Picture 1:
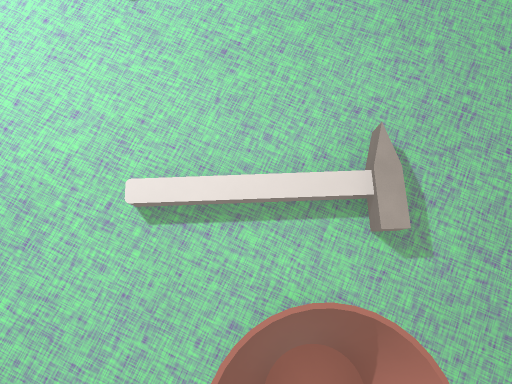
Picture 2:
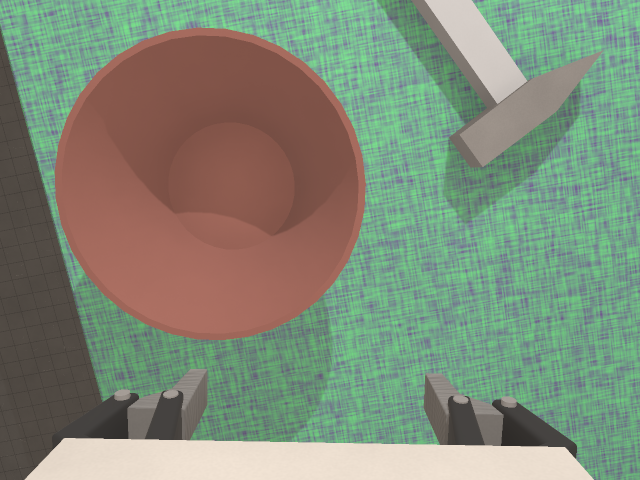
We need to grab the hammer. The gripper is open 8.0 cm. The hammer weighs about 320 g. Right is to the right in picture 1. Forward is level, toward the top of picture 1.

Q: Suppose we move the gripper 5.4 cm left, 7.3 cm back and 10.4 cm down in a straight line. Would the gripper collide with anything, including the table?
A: Yes.
